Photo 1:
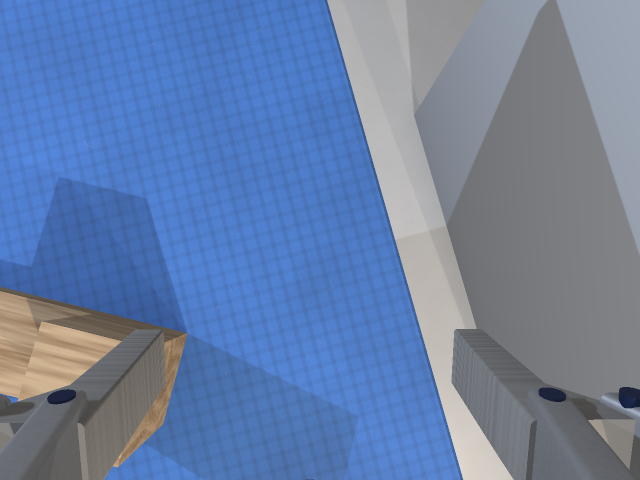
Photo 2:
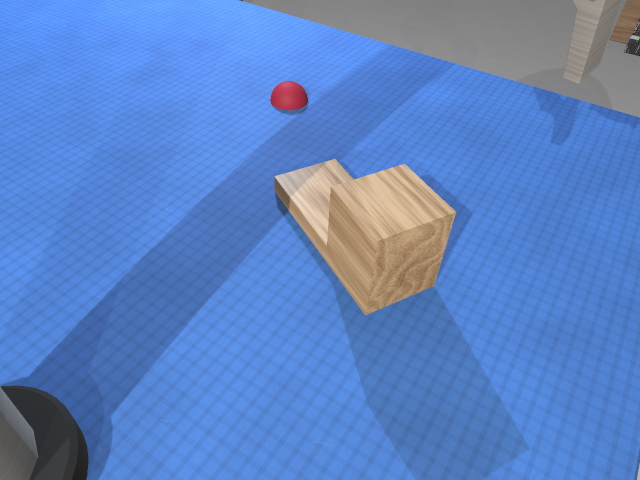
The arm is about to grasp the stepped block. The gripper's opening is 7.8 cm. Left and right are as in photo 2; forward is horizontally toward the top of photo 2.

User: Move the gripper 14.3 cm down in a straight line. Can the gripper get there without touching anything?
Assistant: Yes.
